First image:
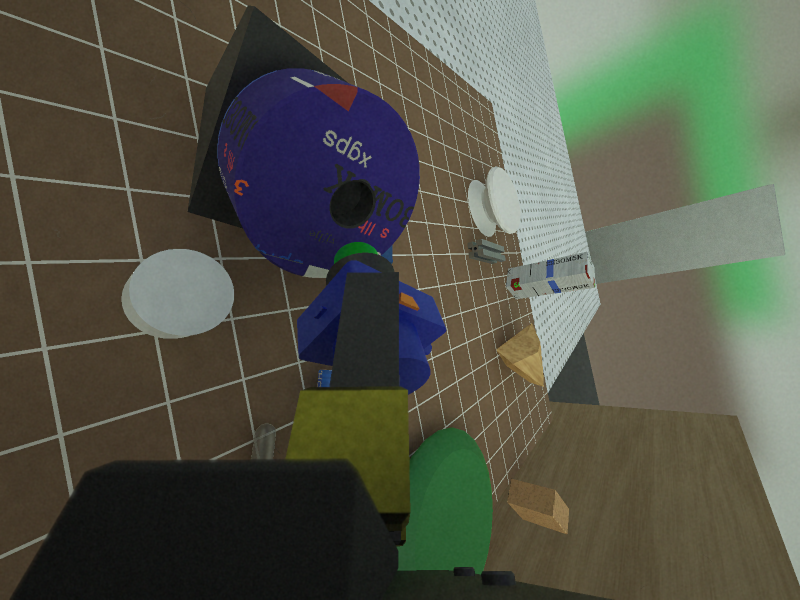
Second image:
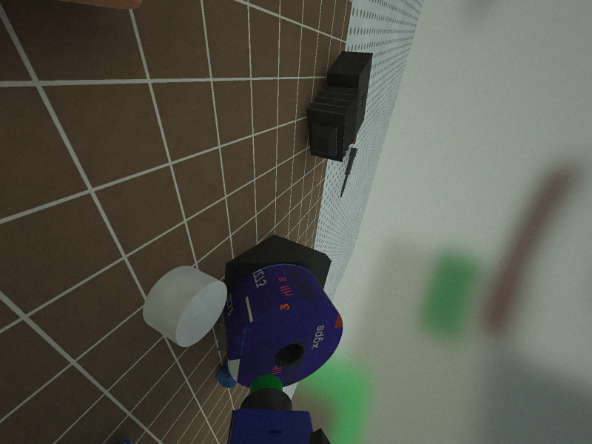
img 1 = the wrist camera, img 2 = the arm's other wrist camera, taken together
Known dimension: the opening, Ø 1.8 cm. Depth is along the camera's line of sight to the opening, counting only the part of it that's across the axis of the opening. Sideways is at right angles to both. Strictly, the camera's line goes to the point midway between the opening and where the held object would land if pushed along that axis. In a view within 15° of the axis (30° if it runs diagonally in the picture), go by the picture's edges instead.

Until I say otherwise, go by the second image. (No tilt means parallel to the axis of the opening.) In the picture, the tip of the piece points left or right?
right
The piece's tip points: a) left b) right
b
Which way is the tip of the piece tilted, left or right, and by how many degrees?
Right, 9.8 degrees
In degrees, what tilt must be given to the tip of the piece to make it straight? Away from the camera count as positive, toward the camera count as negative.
-14.5°
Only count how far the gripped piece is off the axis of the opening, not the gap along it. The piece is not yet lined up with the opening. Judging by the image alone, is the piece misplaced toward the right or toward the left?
Toward the left
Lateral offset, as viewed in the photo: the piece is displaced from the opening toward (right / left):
Left
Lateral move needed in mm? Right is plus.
17 mm
